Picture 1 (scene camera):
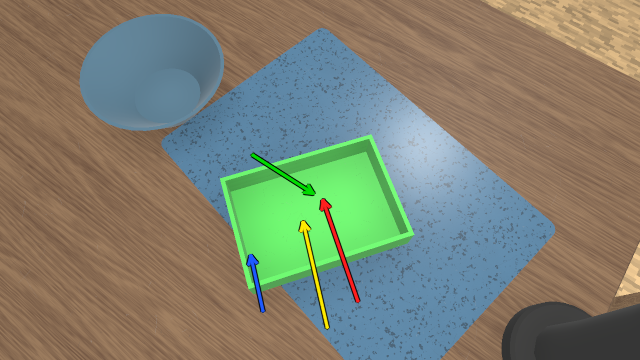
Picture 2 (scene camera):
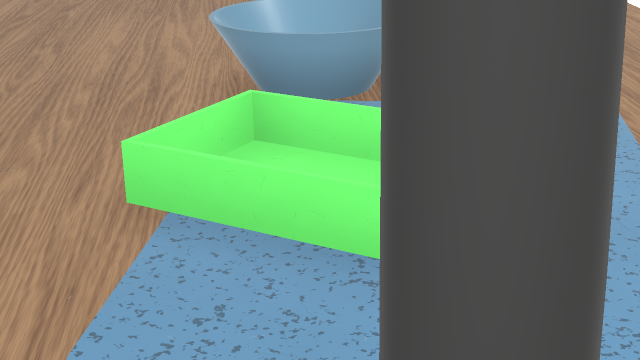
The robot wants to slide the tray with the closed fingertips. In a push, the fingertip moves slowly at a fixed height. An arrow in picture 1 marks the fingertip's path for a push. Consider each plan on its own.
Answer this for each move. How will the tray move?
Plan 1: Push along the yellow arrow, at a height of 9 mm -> It slides, and turns clockwise by about 15° (seen from above).
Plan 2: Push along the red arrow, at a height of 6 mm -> It slides, and turns counterclockwise by about 25° (seen from above).
